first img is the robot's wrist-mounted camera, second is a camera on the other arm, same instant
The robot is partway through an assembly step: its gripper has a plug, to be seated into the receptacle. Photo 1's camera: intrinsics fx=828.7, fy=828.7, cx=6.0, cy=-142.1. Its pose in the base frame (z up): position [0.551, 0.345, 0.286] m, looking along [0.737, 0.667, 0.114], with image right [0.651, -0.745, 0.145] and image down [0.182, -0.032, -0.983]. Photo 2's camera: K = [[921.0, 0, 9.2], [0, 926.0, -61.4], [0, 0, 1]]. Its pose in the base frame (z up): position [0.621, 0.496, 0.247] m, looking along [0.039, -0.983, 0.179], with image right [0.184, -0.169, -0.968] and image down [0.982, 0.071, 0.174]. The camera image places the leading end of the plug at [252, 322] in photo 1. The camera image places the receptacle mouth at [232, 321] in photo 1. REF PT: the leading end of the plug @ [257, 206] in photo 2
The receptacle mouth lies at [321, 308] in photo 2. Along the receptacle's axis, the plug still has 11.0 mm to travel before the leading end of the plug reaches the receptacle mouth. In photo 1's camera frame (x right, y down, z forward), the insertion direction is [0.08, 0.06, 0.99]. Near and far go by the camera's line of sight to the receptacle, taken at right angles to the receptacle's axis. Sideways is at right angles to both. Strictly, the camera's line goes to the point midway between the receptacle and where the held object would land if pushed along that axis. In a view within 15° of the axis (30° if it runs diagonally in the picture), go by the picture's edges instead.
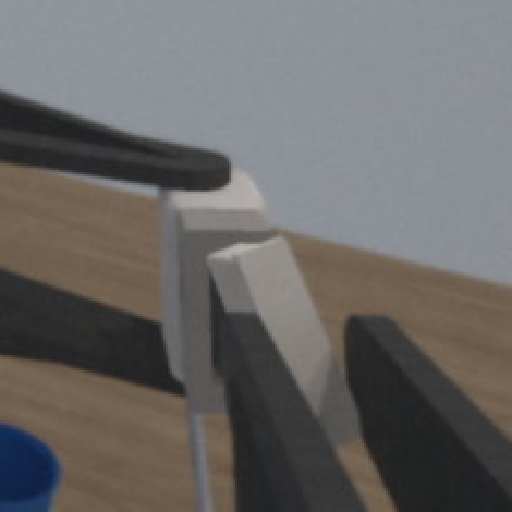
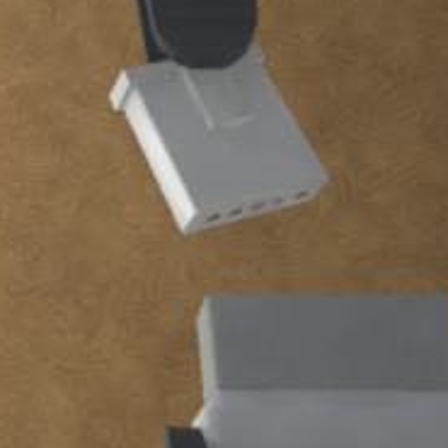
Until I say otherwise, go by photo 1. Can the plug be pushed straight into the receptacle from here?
No. Tilt the plug's tail end 11° left and 18° farther from the camera, pivoting on its leading end. Twist it 18° clockwise, as seen from its tail end. Move the plug 2.5 mm left and 4.5 mm farther from the camera. Then guide it straight in.

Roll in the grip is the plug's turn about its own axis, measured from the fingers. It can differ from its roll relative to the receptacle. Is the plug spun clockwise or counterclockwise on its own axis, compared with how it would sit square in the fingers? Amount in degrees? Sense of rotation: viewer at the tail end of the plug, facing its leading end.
19° counterclockwise
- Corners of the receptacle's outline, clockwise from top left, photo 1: [208, 253], [251, 254], [256, 390], [212, 389]
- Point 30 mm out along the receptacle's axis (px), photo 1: [286, 462]
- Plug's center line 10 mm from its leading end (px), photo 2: [217, 131]
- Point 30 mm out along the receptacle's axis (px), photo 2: [280, 51]
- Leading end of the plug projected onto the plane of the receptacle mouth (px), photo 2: [271, 309]
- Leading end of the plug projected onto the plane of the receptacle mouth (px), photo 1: [235, 284]

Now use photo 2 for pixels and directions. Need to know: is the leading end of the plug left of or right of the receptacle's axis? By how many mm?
5.2 mm left

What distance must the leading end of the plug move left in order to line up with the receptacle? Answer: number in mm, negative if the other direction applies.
-5.2
